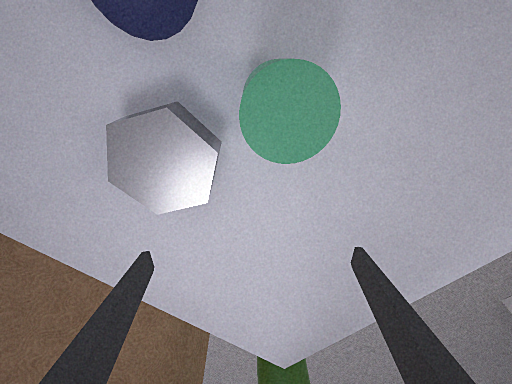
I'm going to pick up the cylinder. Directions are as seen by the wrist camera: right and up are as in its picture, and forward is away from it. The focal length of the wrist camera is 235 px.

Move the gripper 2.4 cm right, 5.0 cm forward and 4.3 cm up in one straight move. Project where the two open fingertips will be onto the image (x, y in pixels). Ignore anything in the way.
(222, 172) and (358, 170)

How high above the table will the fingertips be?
4.2 cm

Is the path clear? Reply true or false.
true
